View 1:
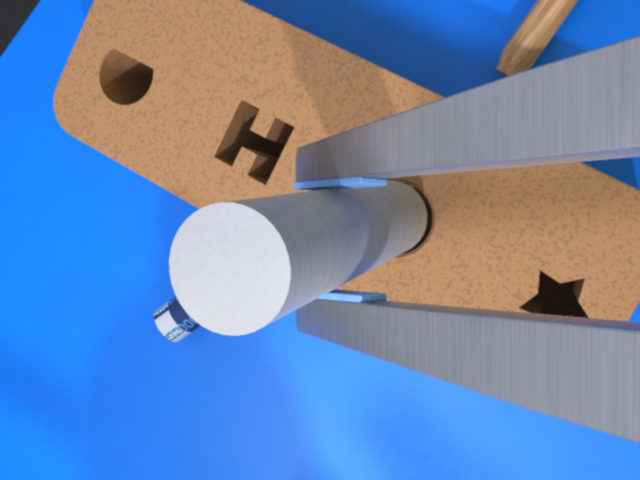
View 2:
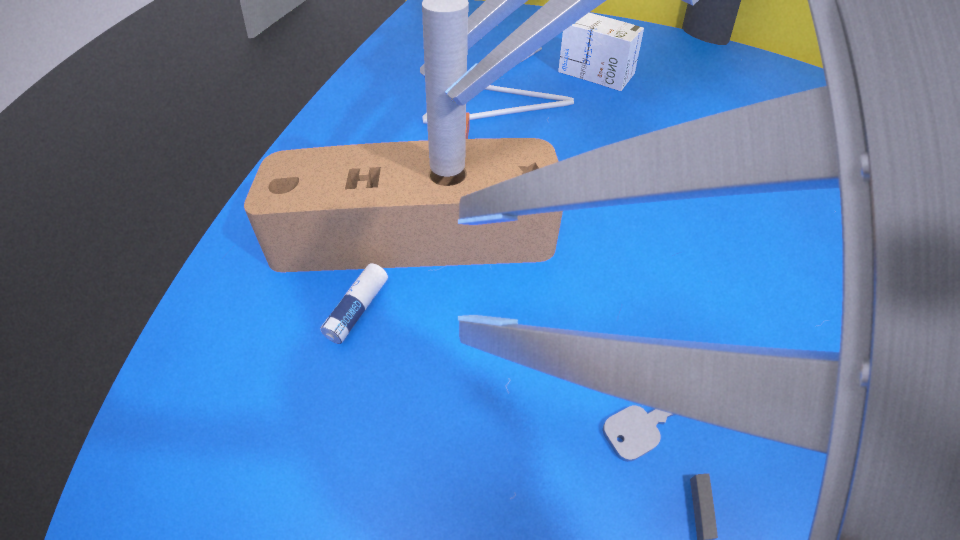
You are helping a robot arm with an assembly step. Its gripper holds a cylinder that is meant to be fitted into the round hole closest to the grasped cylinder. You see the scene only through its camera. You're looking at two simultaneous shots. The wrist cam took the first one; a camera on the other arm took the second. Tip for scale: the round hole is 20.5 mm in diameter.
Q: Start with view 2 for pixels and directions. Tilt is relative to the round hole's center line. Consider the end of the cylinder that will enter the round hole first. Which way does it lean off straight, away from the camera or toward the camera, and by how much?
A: Away from the camera, 7°
